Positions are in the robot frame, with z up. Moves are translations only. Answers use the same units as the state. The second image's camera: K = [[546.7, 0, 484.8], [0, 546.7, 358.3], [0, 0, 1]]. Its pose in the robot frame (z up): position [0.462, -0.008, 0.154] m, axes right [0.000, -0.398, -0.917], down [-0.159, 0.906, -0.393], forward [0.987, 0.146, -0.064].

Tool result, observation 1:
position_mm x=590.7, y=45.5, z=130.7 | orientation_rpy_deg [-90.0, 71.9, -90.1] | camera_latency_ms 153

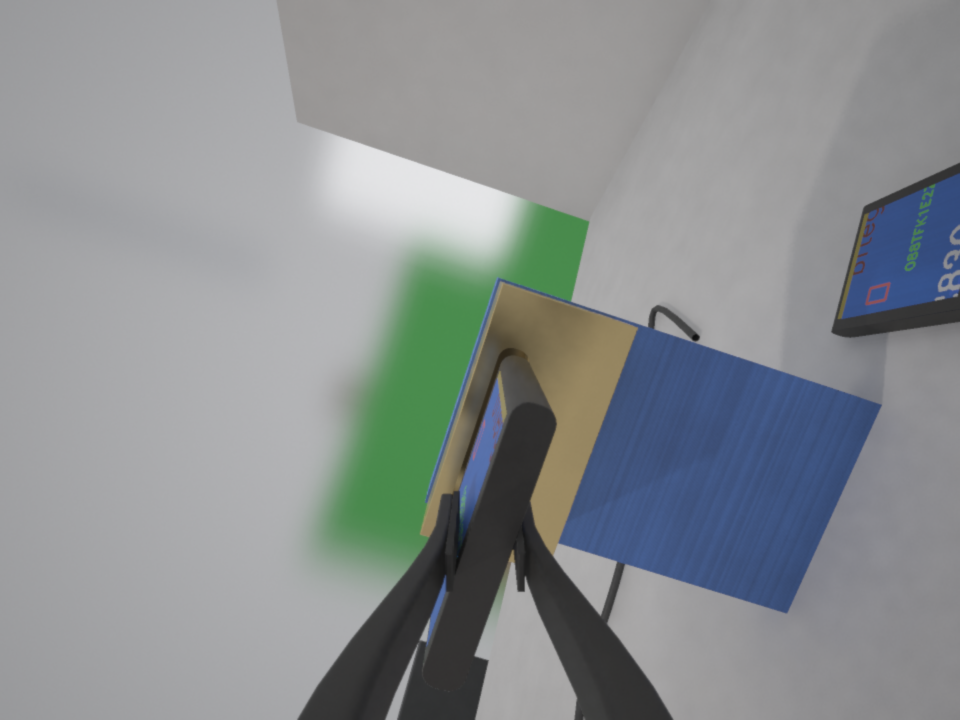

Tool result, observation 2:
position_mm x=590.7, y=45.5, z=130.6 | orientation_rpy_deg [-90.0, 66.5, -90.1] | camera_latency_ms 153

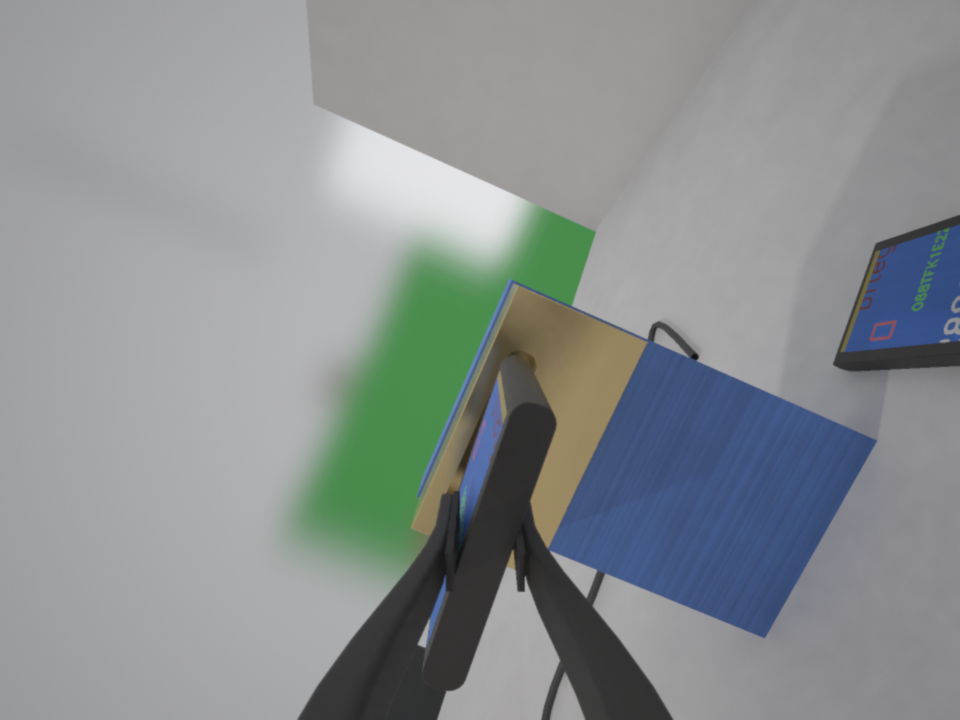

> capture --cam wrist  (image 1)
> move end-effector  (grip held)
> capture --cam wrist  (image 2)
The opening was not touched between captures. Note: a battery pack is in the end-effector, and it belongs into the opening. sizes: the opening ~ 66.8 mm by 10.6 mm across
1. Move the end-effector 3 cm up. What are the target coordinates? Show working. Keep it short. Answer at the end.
Now at x=590.7, y=45.5, z=130.6
Move by x=0.0, y=0.0, z=30.0
x: 590.7 + 0.0 = 590.7
y: 45.5 + 0.0 = 45.5
z: 130.6 + 30.0 = 160.6
So: x=590.7, y=45.5, z=160.6
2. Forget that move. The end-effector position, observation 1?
x=590.7, y=45.5, z=130.7
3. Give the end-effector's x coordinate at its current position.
590.7
